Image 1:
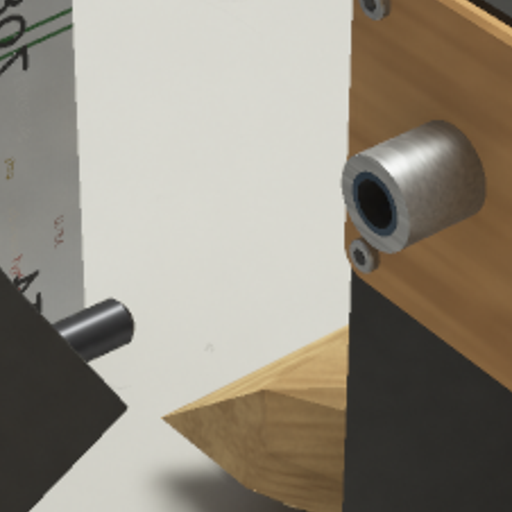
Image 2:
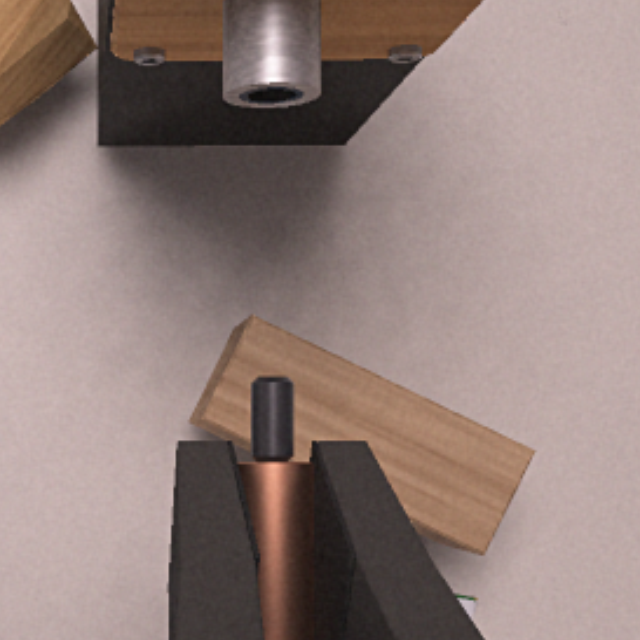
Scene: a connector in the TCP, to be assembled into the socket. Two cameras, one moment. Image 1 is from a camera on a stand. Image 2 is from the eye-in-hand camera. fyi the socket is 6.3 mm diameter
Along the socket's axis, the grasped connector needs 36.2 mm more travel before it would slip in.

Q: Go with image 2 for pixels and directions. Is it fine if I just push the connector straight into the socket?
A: Yes. It's lined up and straight, so guide it straight in.

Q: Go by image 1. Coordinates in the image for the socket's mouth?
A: (374, 204)

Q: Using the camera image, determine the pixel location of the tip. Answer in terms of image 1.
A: (124, 318)

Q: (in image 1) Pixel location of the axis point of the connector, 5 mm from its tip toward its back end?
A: (87, 335)

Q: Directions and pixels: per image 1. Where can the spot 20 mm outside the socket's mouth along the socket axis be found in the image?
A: (240, 266)

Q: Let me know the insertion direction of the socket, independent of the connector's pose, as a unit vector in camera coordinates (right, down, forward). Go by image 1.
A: [0.78, -0.37, 0.50]

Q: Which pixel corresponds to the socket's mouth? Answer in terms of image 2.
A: (271, 95)

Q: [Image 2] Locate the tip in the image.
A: (272, 376)

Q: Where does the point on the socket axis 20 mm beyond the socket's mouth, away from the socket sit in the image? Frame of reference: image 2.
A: (271, 251)

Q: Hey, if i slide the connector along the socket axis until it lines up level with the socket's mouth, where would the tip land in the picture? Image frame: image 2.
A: (272, 94)

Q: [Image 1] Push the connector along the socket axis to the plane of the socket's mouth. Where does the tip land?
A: (375, 201)
